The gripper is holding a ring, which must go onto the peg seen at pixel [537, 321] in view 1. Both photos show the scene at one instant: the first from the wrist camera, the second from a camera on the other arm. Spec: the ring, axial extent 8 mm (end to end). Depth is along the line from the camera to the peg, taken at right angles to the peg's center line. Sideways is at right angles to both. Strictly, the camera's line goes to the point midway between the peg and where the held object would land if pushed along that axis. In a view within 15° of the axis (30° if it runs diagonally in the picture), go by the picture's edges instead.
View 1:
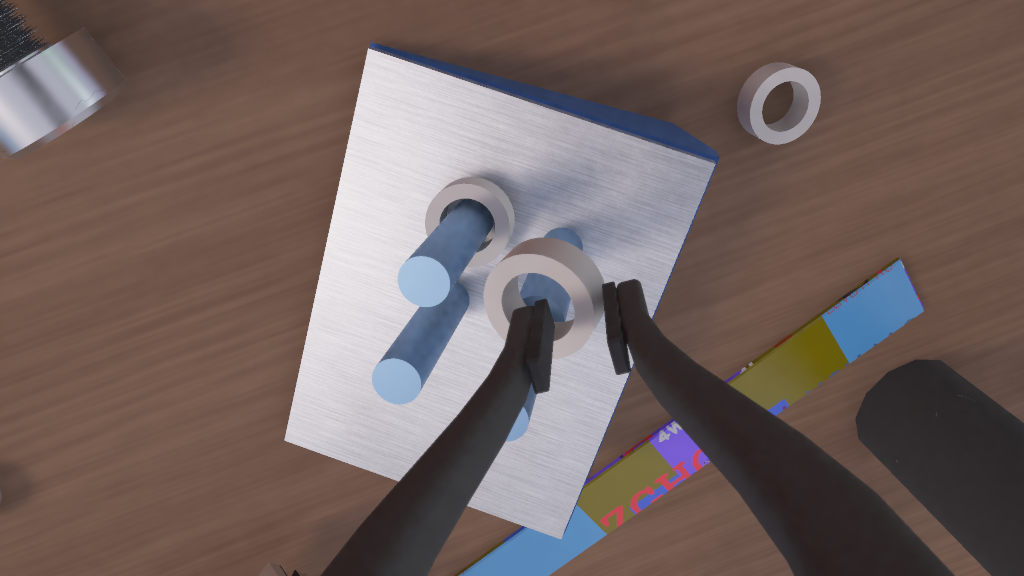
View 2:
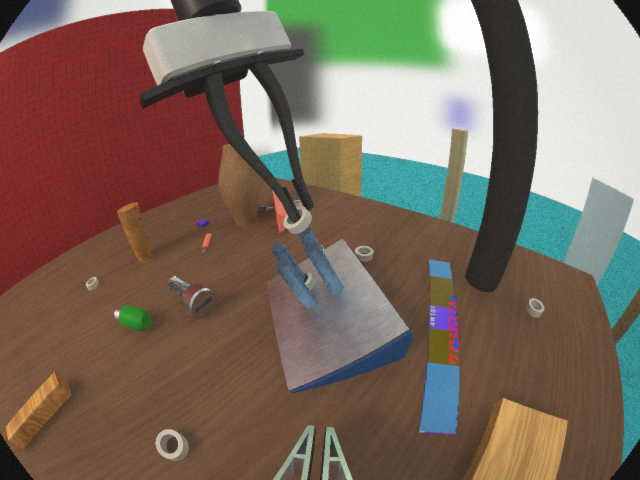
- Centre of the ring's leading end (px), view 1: (552, 289)
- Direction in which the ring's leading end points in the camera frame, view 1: [0.39, -0.44, 0.81]
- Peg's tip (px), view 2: (303, 231)
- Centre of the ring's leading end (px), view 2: (300, 222)
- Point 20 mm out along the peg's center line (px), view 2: (291, 210)
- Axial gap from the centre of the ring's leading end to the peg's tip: 3.2 mm
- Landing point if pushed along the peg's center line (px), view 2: (302, 225)
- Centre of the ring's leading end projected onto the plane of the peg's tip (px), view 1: (554, 283)

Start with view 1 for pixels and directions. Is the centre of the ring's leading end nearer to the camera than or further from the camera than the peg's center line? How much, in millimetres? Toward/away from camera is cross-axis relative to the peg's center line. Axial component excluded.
Nearer, 8.8 mm

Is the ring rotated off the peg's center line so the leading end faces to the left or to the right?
Right

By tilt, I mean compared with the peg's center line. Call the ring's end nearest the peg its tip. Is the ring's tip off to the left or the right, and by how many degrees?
The right, 11°

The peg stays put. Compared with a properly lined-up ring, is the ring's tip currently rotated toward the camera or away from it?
The tip is rotated 10° toward the camera.

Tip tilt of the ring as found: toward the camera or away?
As found, the tip is tilted 10° toward the camera.

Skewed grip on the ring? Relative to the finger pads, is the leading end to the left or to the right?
Right

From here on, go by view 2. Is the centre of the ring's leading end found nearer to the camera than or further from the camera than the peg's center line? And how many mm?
Further, 8.7 mm
